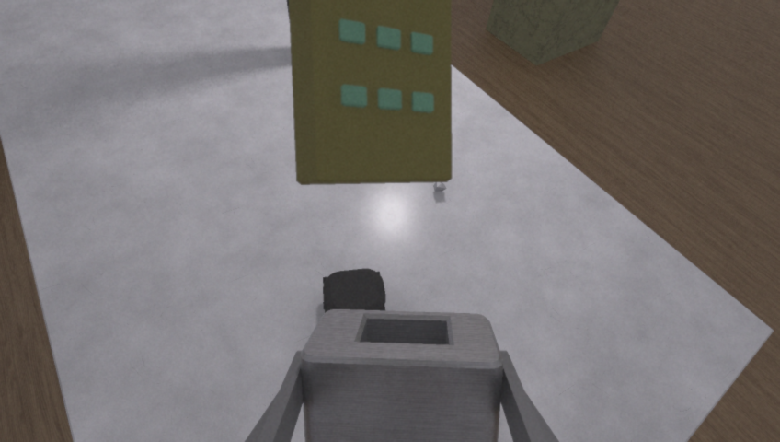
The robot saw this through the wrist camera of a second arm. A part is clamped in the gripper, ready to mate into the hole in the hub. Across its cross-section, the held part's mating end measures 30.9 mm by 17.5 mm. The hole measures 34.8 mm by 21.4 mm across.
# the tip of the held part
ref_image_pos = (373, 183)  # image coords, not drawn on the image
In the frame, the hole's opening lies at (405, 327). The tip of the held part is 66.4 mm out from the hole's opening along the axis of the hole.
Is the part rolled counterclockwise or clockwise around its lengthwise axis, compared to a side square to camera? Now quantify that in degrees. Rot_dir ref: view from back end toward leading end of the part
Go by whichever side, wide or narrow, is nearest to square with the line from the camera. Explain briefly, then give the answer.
Across its leading end, its midline runs from (310, 184) to (428, 182)
Square to the camera, that would run from (308, 184) to (437, 182)
So it's rolled about 24° counterclockwise
So: 24° counterclockwise

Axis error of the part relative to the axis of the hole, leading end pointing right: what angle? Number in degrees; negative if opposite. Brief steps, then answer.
Leading end at (373, 183)
30 mm back along its center line: (370, 47)
If it were straight, that would be at (372, 42)
The difference has a component of 3.0 px left
At about 4.63 px/mm, that's 3.0 / 4.63 = 0.6 mm
Its back end leans asin(0.6 / 30) = 1° that way, so its leading end points right
So: 1

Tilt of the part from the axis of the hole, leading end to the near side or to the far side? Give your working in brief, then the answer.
If it were straight, the part would be seen about 83° from end-on
It's seen about 90° from end-on
Its back end leans 90 - 83 = 7° to the far side, so its leading end points to the near side
So: Near side

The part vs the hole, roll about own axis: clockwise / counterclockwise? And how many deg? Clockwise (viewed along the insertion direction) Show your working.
Across its leading end, its midline runs from (310, 184) to (428, 182)
Matched to the hole, that would run from (310, 184) to (438, 182)
So it's rolled about 31° counterclockwise
So: 31° counterclockwise

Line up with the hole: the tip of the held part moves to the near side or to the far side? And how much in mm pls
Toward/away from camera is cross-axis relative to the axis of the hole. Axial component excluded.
58.6 mm to the far side

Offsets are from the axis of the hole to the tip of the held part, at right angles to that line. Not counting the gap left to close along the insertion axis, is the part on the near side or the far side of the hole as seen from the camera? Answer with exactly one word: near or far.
near

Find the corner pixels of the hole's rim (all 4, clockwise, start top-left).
(367, 314), (446, 317), (449, 342), (359, 339)

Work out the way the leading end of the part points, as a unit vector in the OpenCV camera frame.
[0.02, 1.00, 0.09]

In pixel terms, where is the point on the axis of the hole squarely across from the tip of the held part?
(406, 164)

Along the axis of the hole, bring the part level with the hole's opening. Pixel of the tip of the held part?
(376, 435)
